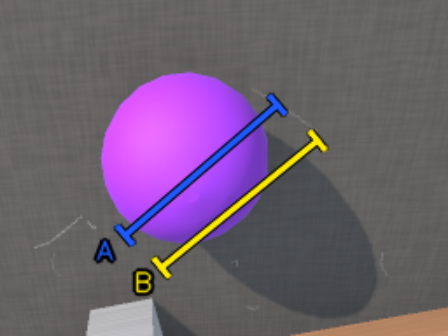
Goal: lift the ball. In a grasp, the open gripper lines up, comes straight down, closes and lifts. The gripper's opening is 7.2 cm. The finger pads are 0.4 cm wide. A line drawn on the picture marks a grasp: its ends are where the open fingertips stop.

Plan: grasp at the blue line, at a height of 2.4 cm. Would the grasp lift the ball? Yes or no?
Yes
